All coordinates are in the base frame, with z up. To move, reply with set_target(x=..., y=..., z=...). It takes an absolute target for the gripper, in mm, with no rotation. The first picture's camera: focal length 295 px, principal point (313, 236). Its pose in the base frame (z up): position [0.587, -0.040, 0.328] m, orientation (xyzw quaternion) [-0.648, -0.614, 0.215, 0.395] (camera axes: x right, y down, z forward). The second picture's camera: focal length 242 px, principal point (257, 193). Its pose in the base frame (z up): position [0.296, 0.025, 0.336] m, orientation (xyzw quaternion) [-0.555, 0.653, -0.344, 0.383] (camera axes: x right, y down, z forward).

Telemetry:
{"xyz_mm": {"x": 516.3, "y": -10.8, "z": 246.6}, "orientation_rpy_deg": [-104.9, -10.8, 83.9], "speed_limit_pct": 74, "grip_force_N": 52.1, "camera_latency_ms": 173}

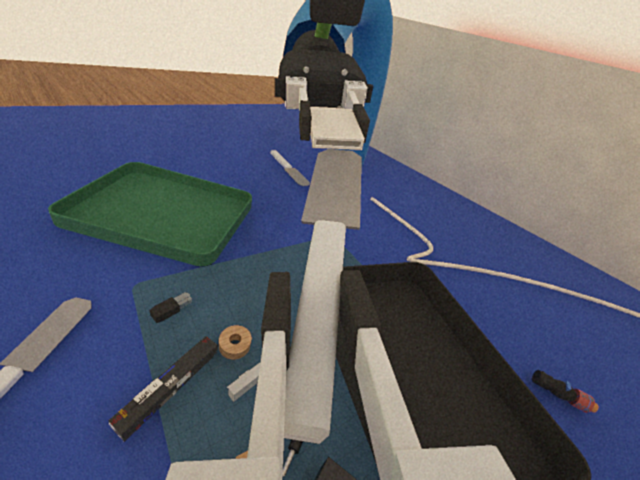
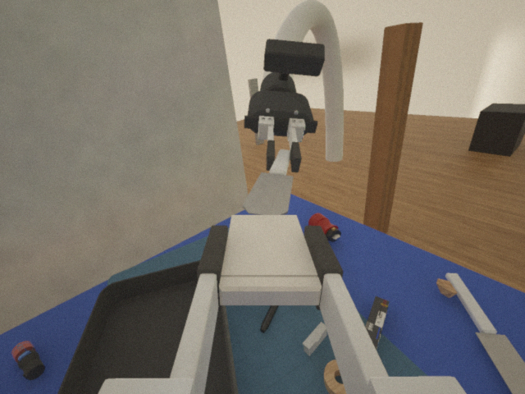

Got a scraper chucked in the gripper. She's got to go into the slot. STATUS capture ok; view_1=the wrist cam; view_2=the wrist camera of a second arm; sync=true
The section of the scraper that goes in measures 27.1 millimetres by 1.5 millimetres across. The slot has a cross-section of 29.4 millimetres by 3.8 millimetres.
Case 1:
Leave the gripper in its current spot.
set_target(x=516.3, y=-10.8, z=246.6)

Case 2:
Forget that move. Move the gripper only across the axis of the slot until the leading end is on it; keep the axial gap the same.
set_target(x=516.3, y=-11.3, z=247.1)
